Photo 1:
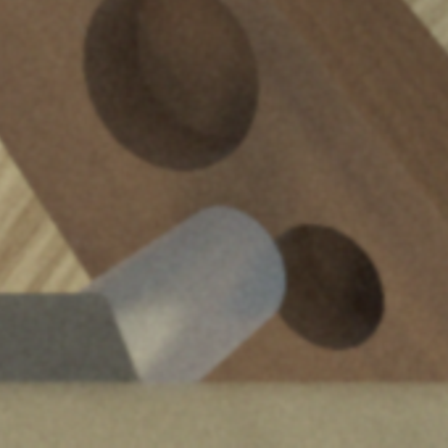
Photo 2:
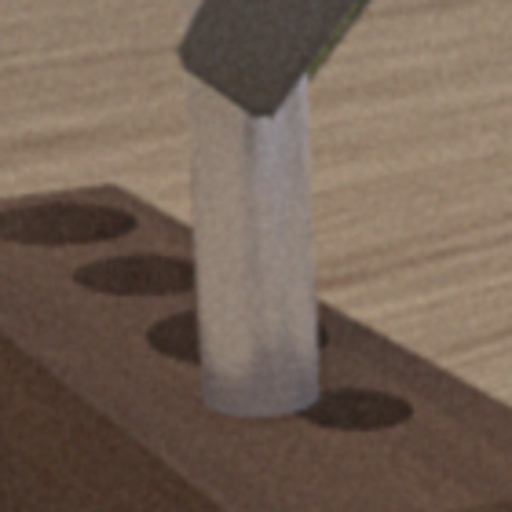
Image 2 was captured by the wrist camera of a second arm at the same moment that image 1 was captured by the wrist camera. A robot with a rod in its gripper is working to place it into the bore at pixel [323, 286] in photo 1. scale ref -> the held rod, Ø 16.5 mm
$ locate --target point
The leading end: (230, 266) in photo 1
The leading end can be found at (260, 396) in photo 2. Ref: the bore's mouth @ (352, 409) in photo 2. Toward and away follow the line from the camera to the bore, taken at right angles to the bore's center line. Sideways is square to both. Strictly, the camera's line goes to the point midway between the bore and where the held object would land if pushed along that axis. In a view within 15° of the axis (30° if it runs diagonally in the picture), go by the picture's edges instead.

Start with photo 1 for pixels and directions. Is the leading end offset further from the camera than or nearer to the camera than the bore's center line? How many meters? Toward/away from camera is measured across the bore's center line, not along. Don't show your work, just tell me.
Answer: Further, 0.0086 m
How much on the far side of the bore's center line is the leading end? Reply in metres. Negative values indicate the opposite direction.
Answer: 0.0086
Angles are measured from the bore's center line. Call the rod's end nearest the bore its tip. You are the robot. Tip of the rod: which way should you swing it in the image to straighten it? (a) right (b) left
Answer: b
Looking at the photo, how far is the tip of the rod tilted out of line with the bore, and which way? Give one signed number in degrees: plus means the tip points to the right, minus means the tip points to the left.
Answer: 3°
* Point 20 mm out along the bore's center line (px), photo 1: (268, 348)
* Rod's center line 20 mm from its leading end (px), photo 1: (159, 319)
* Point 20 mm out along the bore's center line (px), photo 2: (356, 273)
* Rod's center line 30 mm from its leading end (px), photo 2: (251, 191)
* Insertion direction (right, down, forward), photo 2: [0.01, 0.94, 0.35]
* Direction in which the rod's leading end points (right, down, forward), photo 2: [0.06, 0.94, 0.33]
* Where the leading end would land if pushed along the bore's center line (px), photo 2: (260, 400)
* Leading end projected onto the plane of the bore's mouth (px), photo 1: (231, 265)
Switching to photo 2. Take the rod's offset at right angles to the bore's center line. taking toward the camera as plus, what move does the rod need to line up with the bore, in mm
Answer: +2.8 mm
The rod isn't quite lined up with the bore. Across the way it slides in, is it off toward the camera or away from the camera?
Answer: away
